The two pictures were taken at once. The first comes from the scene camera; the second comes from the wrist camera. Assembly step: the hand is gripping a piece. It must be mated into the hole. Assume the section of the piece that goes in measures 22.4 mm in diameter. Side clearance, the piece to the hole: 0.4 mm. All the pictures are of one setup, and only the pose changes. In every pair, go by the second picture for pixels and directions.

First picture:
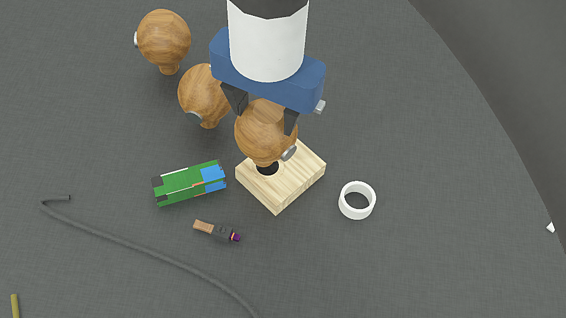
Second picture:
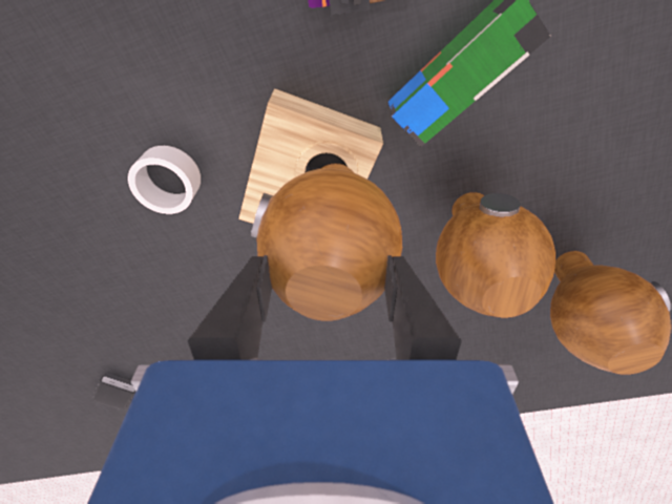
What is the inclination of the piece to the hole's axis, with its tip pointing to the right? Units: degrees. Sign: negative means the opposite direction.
2
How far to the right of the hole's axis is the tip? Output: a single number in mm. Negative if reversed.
5.2
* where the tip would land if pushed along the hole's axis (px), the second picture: (336, 173)

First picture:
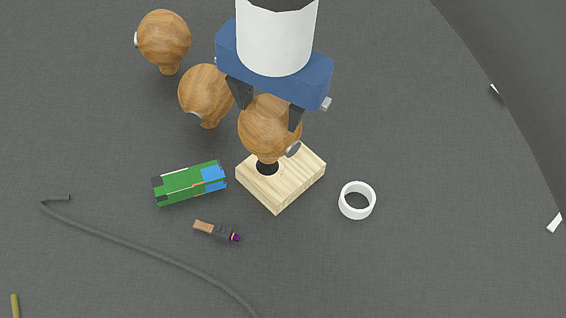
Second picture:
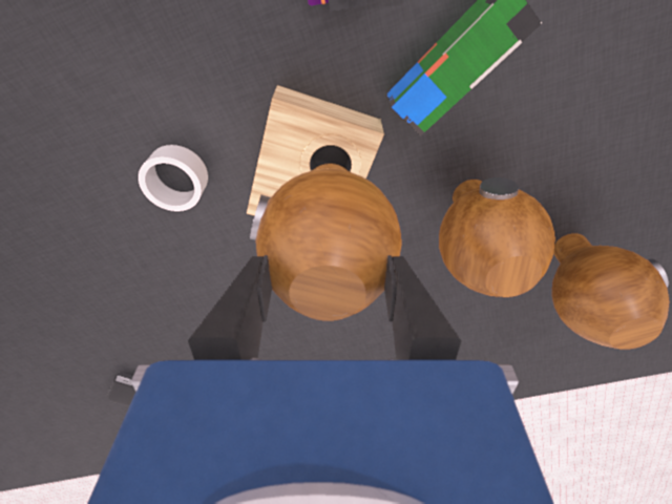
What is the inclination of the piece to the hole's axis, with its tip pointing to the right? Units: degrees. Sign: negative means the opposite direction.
0
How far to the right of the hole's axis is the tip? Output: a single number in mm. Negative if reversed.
0.0
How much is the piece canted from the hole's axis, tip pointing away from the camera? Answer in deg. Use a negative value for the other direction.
0
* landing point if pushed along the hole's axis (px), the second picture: (330, 165)

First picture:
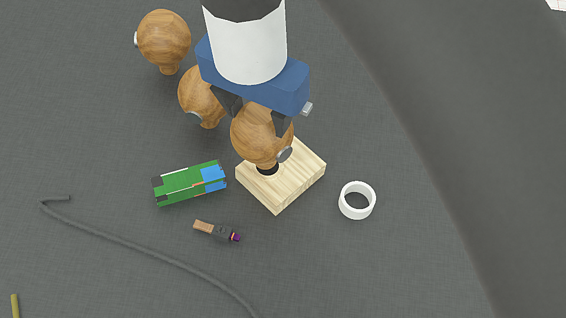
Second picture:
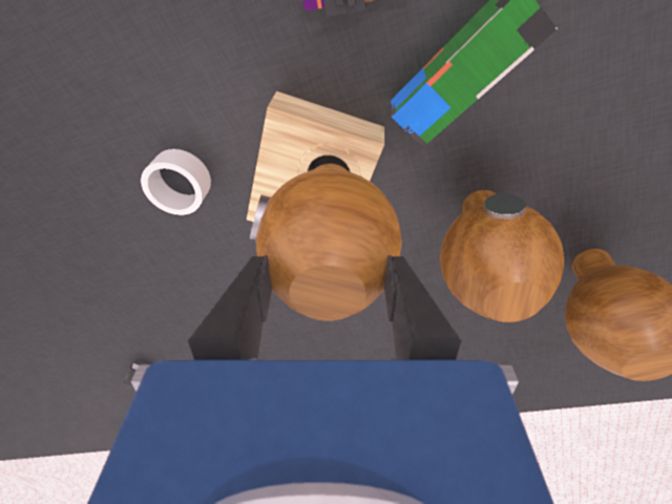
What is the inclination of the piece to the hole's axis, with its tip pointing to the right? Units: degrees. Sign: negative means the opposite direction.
-5
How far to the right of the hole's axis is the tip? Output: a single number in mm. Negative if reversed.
1.5
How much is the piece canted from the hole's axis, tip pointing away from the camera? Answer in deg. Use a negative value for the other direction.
3
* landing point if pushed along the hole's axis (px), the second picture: (332, 172)
